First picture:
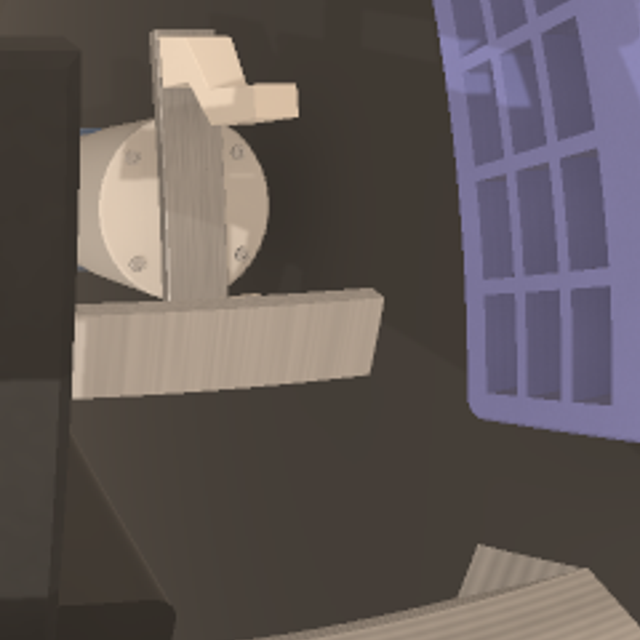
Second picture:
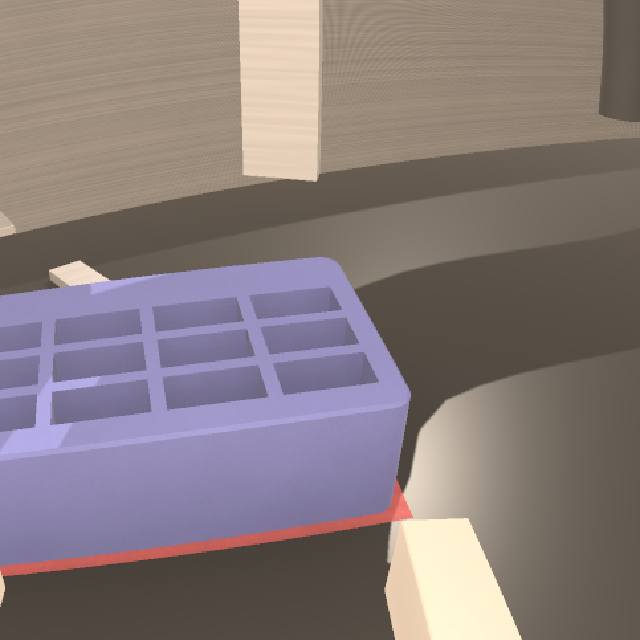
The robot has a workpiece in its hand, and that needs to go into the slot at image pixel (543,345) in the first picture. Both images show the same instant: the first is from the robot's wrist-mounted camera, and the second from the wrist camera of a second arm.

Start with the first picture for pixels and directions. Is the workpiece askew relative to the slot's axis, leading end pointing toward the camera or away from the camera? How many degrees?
0 deg
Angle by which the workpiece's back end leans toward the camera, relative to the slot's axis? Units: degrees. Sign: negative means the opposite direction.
0
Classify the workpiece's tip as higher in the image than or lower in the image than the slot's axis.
Higher
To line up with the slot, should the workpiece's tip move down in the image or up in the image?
Down
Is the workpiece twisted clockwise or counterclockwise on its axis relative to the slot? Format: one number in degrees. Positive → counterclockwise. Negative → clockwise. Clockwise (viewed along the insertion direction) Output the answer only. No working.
-24
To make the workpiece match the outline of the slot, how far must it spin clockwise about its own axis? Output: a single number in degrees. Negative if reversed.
-24
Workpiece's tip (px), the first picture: (372, 331)
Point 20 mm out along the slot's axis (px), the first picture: (462, 358)
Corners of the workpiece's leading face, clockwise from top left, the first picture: (373, 287), (385, 297), (370, 374), (359, 363)
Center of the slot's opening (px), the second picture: (309, 335)
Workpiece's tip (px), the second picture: (281, 174)
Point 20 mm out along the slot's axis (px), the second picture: (312, 256)
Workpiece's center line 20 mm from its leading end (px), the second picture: (281, 74)
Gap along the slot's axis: 39 mm
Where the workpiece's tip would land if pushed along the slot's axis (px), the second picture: (280, 339)
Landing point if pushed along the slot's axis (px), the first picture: (541, 310)
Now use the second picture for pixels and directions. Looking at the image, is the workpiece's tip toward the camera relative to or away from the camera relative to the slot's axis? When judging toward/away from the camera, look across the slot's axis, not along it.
Toward
